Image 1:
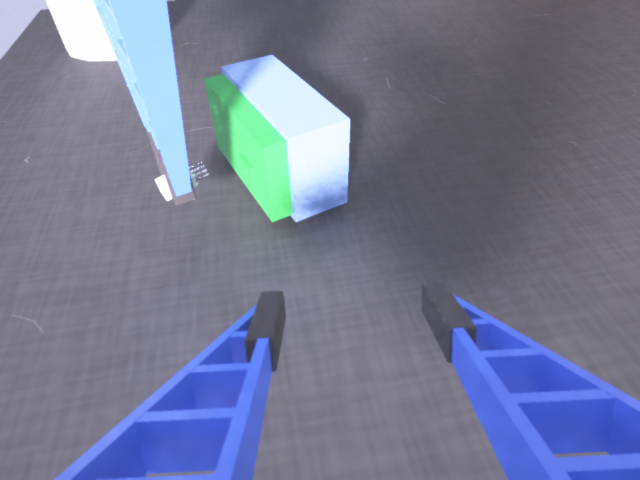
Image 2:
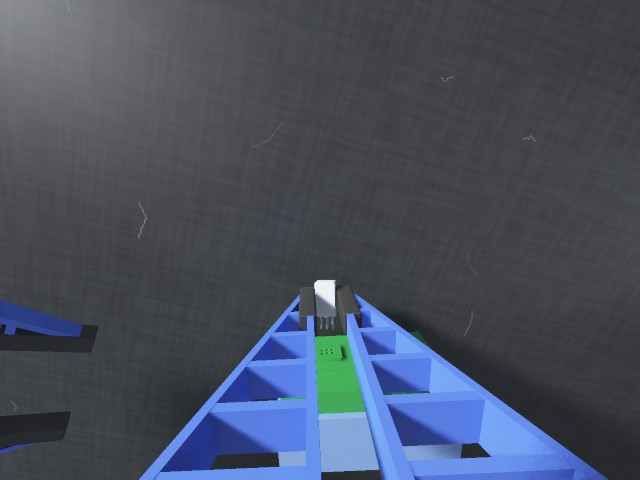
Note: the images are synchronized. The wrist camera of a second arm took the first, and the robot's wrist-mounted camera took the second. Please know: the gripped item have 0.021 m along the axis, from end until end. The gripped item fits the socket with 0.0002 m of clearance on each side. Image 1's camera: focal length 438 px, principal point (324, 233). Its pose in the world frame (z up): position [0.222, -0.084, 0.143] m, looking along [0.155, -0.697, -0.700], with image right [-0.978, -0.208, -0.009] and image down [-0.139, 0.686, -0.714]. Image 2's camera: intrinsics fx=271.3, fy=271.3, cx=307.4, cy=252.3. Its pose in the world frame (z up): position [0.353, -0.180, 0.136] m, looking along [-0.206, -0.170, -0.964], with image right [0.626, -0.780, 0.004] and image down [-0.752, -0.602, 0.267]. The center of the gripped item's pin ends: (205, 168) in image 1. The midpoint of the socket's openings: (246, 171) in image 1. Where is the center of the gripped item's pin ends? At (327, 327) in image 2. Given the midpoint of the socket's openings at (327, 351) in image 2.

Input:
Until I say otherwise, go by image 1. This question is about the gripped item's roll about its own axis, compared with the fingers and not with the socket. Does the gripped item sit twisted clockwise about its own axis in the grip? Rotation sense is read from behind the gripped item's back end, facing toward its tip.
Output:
Yes
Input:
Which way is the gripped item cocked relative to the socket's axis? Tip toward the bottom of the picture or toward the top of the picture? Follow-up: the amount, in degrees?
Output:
9° up
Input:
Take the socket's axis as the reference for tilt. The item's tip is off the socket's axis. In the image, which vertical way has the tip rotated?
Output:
Up
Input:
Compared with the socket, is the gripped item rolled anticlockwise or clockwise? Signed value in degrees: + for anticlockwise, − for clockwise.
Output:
-12
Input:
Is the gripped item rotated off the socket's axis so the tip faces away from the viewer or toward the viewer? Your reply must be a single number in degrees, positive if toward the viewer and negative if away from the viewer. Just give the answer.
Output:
7
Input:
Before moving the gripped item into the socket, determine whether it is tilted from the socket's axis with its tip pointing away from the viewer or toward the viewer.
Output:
Toward
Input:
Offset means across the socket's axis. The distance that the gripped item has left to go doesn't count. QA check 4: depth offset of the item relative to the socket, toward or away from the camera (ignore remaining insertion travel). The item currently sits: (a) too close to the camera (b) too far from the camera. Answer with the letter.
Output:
a
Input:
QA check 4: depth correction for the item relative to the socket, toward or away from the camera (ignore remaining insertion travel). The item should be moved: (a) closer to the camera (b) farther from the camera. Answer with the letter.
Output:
b
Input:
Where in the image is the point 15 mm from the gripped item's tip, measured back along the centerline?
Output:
(174, 183)
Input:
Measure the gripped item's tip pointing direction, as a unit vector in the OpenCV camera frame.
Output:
[0.85, -0.48, 0.21]
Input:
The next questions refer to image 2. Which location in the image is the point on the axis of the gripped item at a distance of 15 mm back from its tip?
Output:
(325, 295)
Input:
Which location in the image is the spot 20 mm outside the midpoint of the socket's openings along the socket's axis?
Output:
(326, 315)
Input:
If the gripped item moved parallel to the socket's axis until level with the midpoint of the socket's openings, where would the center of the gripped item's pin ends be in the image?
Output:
(328, 362)
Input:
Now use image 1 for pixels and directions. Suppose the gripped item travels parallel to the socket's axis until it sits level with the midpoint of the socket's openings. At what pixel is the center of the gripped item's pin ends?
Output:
(243, 156)
